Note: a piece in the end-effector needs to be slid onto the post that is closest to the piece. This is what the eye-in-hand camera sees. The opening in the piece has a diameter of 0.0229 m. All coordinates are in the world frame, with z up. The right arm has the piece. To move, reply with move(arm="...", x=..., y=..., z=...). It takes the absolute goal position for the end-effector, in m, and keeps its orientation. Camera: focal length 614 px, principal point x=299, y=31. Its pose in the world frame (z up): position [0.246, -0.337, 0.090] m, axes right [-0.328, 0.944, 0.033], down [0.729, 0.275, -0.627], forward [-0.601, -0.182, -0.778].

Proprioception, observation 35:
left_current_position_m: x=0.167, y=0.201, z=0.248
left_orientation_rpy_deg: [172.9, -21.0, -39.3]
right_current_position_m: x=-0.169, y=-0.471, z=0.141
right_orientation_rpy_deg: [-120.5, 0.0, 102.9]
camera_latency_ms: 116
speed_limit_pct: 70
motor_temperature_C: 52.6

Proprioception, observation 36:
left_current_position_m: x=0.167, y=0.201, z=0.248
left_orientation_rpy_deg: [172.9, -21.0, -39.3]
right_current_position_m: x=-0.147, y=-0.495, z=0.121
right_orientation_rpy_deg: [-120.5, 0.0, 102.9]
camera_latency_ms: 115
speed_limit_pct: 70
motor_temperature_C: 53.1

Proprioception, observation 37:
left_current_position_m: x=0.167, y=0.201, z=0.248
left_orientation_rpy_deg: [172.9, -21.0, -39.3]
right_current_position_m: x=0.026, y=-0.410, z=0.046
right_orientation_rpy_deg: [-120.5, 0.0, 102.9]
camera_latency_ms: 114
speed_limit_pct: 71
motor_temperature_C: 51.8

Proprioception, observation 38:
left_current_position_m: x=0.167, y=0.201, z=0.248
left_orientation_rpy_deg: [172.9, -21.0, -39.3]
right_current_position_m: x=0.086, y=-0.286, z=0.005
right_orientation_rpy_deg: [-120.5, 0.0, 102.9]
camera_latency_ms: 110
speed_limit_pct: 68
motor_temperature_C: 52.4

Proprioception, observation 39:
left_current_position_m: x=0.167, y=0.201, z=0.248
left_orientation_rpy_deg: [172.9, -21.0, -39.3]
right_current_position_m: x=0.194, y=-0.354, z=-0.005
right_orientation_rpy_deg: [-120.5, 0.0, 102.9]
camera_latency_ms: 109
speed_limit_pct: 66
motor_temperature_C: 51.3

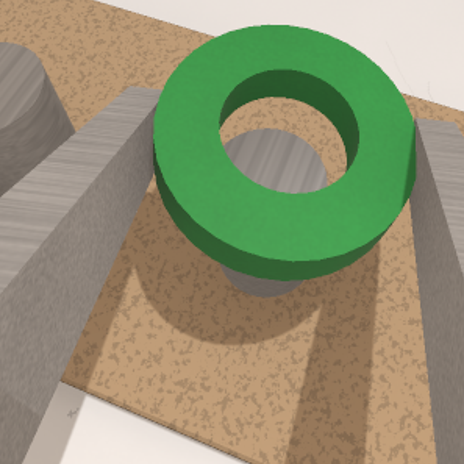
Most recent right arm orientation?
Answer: [-120.5, 0.0, 102.9]

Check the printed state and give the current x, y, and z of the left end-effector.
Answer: x=0.167, y=0.201, z=0.248

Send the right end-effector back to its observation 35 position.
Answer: move(arm="right", x=-0.169, y=-0.471, z=0.141)

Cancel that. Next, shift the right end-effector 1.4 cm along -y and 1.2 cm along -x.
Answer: move(arm="right", x=0.182, y=-0.368, z=-0.005)
